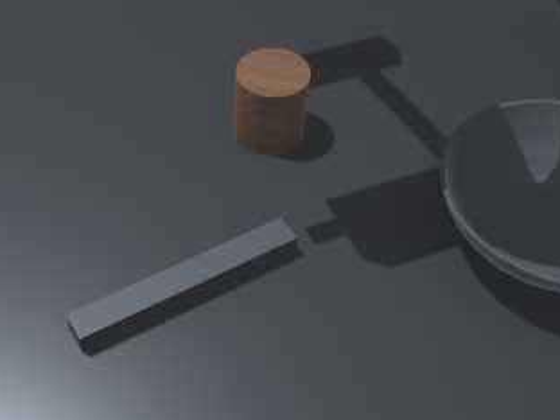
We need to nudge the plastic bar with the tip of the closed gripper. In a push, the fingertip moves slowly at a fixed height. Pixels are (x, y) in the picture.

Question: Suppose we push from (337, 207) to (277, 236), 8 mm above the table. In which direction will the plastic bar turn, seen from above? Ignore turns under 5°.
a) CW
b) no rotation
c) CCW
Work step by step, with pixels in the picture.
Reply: In the picture, it goes mostly left.
The center of mass is at (185, 282).
The push's line passes through the center of mass.
Pushing left, through the center of mass, slides it with almost no turn.
Answer: b
